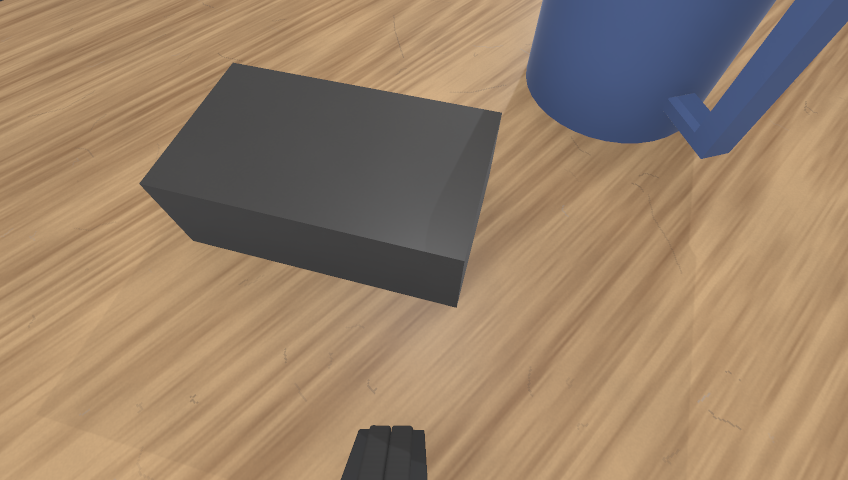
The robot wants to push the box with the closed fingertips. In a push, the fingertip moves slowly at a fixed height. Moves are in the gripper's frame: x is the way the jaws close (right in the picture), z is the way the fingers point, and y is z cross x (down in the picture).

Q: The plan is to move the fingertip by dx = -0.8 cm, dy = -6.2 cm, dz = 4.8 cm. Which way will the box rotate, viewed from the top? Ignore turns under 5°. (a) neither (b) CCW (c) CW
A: b

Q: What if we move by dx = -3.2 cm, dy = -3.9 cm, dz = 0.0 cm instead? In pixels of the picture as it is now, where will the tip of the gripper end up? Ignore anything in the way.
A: (275, 311)
